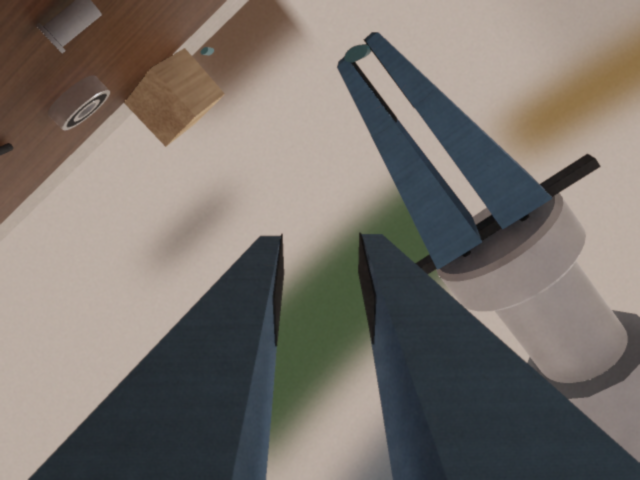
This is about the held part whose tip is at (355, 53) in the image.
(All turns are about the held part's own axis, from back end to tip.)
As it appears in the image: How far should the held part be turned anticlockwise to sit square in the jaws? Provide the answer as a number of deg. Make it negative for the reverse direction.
14
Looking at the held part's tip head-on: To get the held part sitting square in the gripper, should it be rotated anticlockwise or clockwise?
Anticlockwise
